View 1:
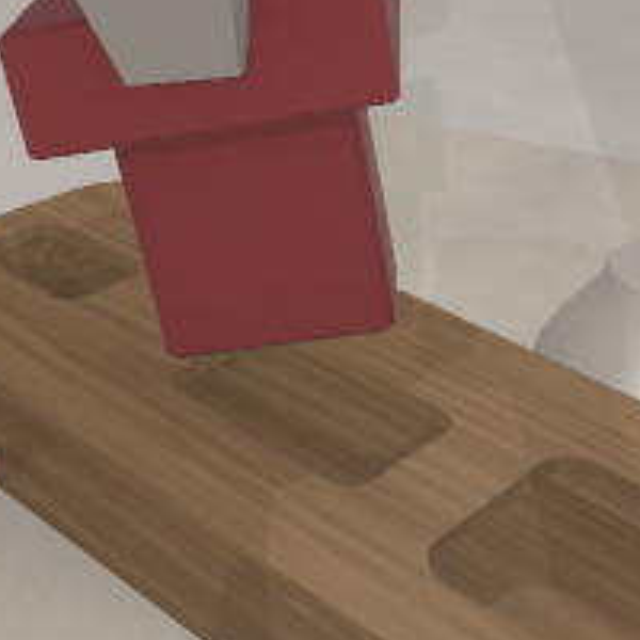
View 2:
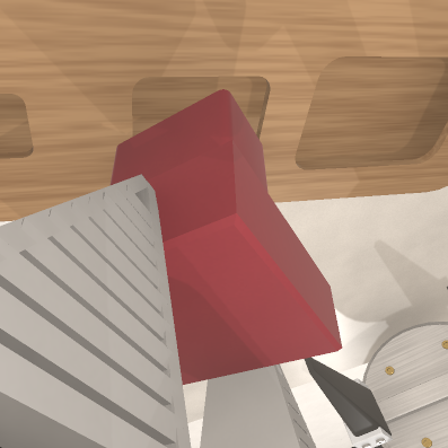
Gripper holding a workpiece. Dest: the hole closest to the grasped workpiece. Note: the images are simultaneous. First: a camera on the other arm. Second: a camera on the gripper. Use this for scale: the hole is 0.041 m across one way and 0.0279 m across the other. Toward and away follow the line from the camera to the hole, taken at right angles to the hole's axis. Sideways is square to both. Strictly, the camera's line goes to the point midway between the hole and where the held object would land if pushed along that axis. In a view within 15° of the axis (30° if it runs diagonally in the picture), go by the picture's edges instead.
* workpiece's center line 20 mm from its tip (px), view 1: (260, 199)
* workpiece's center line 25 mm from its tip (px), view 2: (187, 211)
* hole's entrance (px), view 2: (199, 122)
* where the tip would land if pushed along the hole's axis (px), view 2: (180, 122)
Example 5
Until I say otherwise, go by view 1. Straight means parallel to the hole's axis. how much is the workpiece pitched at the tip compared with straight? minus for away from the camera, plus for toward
+2°
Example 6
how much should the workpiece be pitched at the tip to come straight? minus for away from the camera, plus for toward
-2°
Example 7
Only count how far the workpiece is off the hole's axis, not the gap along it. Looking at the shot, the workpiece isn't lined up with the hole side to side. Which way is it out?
Left
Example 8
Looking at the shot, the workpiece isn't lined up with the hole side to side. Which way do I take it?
Right
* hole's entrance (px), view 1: (308, 399)
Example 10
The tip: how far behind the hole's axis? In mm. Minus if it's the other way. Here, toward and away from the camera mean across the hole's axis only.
4.1
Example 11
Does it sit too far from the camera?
Yes.
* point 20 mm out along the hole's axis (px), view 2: (216, 159)
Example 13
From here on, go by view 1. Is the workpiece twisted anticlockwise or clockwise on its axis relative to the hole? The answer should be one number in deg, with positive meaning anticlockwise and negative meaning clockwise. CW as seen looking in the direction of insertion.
38
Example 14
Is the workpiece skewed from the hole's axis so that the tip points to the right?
yes
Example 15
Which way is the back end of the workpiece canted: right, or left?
It's canted left.
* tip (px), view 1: (285, 313)
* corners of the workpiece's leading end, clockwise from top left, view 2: (119, 145), (224, 89), (259, 145), (161, 190)
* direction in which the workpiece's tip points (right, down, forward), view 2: [0.02, -0.81, 0.58]
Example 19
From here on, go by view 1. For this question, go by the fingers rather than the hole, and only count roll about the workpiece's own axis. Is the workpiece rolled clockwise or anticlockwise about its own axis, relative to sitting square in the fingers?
anticlockwise
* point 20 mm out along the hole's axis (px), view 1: (317, 290)
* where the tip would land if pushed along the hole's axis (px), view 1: (281, 382)
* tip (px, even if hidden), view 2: (189, 145)
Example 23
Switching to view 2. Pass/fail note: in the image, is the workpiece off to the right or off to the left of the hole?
Off to the left
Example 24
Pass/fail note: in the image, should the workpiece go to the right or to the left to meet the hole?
To the right
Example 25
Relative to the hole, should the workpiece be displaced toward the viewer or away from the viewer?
Away from the viewer
